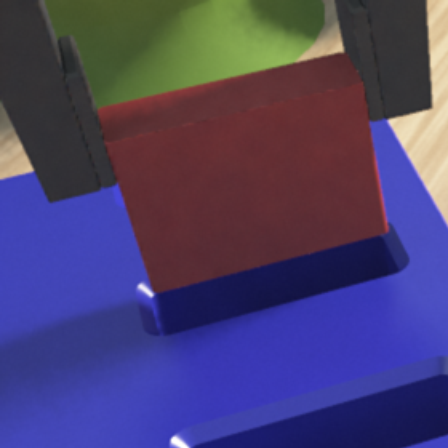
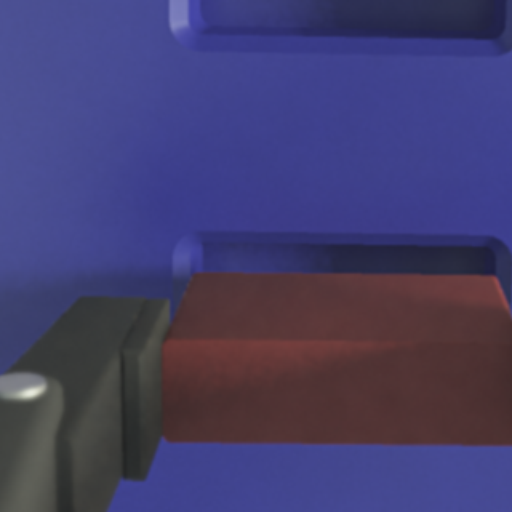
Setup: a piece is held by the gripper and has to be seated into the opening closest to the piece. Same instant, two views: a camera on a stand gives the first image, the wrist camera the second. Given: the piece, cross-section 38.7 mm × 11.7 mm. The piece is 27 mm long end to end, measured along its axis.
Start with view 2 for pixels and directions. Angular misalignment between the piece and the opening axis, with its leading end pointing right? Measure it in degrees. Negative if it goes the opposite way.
0
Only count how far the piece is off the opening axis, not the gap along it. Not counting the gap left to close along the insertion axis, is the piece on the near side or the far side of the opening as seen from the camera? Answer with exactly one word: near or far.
far
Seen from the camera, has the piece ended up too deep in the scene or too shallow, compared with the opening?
Too deep
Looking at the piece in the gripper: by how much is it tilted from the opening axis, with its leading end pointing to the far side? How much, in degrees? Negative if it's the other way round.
0
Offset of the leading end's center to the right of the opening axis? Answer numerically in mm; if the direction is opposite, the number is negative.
0
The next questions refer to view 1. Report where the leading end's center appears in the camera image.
[266, 244]
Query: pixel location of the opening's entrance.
[272, 275]
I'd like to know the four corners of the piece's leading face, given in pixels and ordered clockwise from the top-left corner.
[144, 255], [371, 197], [389, 232], [153, 294]
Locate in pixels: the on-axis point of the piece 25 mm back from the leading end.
[233, 107]
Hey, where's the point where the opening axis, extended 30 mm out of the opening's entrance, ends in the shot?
[232, 115]
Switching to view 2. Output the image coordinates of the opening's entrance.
[342, 297]
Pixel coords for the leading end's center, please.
[344, 317]
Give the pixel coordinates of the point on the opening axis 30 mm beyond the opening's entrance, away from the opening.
[341, 375]
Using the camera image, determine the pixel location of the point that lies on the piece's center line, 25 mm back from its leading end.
[343, 386]
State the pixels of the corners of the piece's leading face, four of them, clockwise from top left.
[191, 271], [498, 275], [494, 363], [191, 359]
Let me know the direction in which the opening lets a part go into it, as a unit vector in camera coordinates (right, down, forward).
[-0.02, -0.20, 0.98]
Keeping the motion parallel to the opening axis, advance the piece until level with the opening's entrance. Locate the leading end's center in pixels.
[344, 302]
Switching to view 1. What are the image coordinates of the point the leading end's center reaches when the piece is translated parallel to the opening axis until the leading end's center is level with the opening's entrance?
[274, 277]
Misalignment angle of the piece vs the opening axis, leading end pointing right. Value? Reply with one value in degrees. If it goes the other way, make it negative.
0
